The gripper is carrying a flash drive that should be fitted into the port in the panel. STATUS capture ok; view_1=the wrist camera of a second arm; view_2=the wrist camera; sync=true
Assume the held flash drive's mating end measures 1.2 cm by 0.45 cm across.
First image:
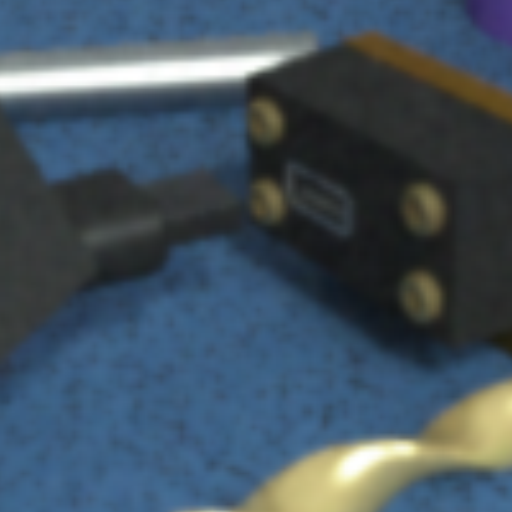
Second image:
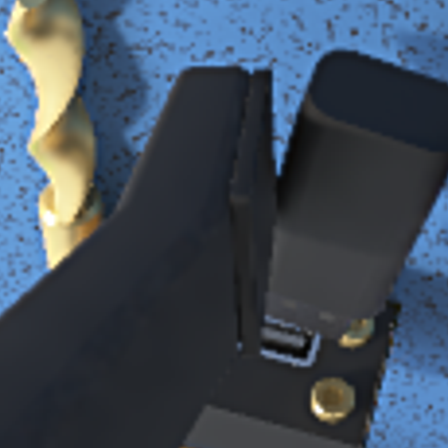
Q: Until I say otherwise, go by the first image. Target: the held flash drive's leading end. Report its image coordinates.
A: (224, 198)
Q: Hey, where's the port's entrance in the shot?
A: (318, 198)
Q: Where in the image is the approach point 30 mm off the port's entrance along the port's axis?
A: (125, 262)
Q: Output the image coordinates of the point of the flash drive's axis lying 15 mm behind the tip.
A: (119, 223)
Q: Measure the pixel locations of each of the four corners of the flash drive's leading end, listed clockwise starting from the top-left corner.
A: (204, 167), (243, 200), (244, 231), (205, 197)
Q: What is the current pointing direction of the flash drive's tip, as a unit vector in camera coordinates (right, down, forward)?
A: [0.93, -0.23, 0.30]
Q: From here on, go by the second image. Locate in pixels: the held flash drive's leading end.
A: (304, 315)
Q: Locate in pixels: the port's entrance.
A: (271, 336)
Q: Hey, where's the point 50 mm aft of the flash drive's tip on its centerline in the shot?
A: (388, 103)
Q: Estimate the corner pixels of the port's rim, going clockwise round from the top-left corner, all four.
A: (237, 312), (315, 333), (307, 361), (227, 340)
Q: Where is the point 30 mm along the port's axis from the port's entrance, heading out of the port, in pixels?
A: (278, 224)
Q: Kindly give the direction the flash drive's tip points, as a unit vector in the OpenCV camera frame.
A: [-0.21, 0.61, 0.76]
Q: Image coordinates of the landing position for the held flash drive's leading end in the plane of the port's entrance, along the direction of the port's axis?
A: (300, 355)
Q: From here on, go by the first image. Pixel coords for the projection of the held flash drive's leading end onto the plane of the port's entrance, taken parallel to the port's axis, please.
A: (296, 175)
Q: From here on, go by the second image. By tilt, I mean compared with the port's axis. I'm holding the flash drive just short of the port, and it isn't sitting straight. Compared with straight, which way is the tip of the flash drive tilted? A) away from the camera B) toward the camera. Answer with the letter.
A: A
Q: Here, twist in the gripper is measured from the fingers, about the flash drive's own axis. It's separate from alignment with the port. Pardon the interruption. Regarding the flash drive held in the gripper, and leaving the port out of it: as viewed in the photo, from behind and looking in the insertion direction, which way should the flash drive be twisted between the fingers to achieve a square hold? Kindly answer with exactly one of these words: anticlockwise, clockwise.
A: anticlockwise
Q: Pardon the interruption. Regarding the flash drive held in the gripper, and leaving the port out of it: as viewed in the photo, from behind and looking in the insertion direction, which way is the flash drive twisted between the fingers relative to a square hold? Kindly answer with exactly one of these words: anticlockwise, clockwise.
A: clockwise
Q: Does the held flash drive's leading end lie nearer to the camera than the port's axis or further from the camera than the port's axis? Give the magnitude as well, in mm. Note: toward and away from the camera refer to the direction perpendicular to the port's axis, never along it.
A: nearer, 2.6 mm
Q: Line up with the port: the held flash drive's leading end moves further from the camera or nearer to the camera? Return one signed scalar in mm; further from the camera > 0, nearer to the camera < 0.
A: 2.6
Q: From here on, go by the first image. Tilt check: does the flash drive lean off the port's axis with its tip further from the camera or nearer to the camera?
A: nearer
